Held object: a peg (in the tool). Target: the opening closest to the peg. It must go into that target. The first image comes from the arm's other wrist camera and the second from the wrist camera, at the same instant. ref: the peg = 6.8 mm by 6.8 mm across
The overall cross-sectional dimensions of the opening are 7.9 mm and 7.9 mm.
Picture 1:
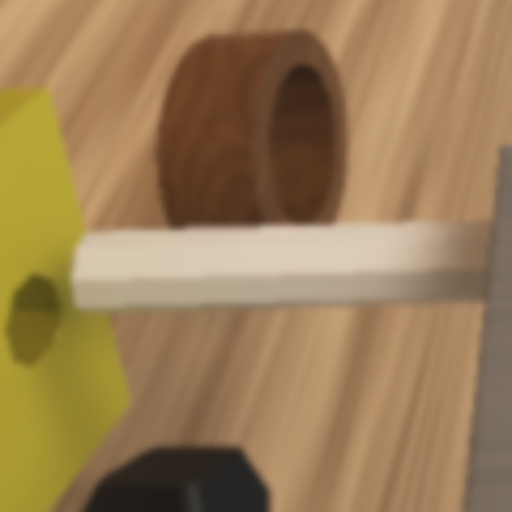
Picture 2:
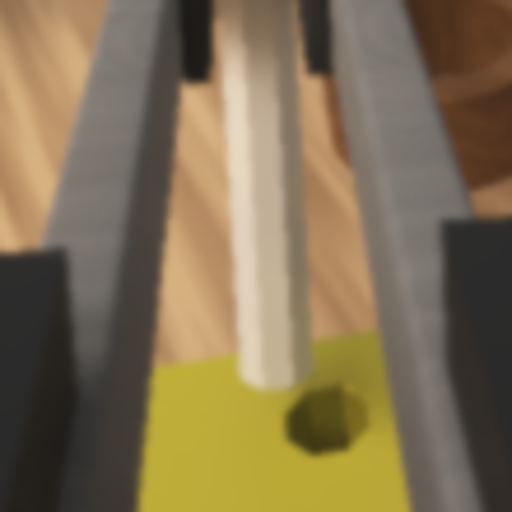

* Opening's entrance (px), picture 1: [34, 320]
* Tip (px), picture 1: [84, 272]
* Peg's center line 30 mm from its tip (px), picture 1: [404, 263]
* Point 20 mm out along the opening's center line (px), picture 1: [229, 319]
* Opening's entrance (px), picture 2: [326, 419]
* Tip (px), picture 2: [277, 369]
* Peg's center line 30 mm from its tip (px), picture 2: [260, 68]
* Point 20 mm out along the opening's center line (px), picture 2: [297, 247]
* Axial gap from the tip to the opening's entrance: 5.2 mm
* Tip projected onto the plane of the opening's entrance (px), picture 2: [285, 412]
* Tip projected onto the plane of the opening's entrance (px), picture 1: [34, 273]
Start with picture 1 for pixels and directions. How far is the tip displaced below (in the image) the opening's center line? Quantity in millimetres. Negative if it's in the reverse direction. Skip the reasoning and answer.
-4.2
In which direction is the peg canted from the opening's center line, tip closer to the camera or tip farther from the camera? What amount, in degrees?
Closer, 12 degrees
